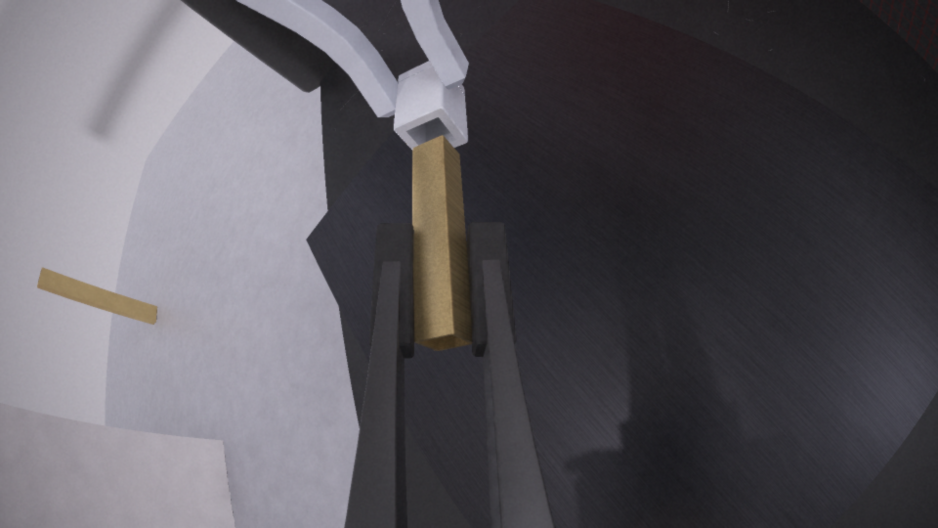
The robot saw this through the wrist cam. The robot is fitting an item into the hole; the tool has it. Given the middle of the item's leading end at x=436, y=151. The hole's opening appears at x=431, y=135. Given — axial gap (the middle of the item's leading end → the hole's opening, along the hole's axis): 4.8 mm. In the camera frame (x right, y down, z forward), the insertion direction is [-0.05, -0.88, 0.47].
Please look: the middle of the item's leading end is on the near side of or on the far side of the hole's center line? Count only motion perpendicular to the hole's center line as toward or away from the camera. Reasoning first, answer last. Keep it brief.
Tip at x=436, y=151, hole at x=431, y=135
Gap along the axis ≈ 4.8 mm
Pushed straight in, it lands at x=436, y=139
Its miss has a component of 4.1 px to the far side
Scale that way ≈ 2.45 px/mm
Offset = 4.1 / 2.45 = 1.7 mm
Answer: Far side
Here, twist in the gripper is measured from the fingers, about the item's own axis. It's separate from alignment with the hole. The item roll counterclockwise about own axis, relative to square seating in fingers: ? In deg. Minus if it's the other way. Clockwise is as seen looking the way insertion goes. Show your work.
Across its tip, its midline runs from x=421, y=158 to x=452, y=145
Square in the fingers, that would run from x=418, y=152 to x=454, y=151
So it's rolled about 30° counterclockwise
Answer: 30
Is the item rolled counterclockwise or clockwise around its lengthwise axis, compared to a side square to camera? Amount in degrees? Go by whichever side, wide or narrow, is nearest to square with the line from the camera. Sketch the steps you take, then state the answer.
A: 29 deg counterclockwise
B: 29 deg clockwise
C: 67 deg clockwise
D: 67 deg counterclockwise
Across its tip, its midline runs from x=421, y=158 to x=452, y=145
Square to the camera, that would run from x=418, y=152 to x=454, y=151
So it's rolled about 29° counterclockwise
Answer: A
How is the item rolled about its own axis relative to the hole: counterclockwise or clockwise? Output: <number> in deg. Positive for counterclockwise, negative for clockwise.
1
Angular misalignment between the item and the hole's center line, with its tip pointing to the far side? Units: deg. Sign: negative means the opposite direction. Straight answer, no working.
-2
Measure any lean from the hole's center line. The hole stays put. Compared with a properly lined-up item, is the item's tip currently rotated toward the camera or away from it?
The tip is rotated 2° toward the camera.
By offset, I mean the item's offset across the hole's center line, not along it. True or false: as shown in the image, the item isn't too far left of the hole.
True
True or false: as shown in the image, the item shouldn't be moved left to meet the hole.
False
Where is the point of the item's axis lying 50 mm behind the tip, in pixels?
x=443, y=323
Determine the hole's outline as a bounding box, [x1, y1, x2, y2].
[405, 117, 456, 152]
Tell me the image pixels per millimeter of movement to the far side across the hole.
2.5
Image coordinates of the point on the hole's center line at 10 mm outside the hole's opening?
x=431, y=161
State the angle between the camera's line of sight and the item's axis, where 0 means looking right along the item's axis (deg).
48 deg
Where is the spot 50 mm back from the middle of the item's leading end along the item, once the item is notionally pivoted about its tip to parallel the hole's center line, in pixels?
x=439, y=321
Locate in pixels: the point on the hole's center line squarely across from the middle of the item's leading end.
x=431, y=147
